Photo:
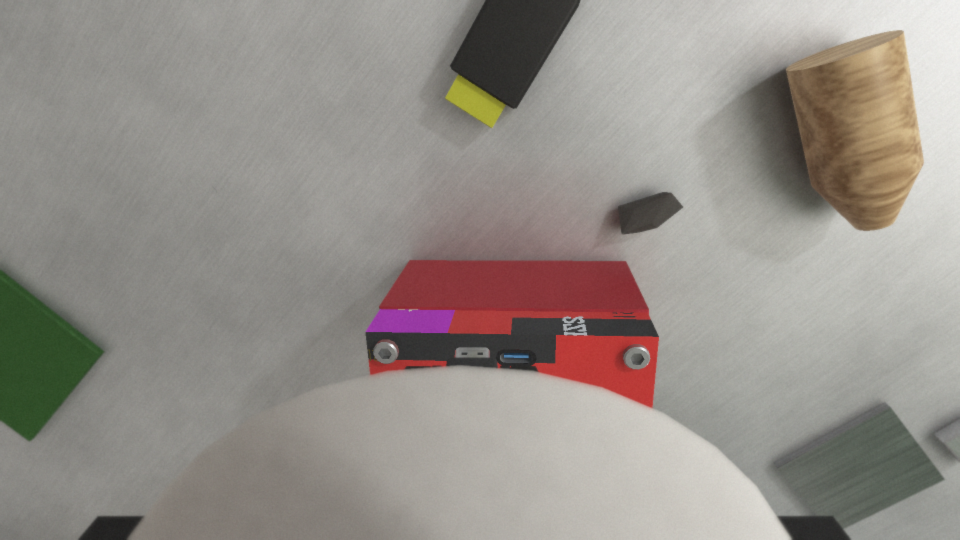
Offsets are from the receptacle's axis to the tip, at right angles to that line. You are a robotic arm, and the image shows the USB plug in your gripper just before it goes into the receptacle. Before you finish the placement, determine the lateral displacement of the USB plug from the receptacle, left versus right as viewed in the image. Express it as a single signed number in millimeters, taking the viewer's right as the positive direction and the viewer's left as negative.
-11.1 mm
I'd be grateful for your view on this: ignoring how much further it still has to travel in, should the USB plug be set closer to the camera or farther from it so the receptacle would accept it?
farther
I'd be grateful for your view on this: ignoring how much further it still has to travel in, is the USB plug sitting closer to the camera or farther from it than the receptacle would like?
closer
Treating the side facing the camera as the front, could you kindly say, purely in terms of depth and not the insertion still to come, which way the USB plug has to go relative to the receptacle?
Toward the back
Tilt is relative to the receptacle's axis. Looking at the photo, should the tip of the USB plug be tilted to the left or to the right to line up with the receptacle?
To the right.
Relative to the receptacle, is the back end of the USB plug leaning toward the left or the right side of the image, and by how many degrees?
Toward the right side, 5 degrees
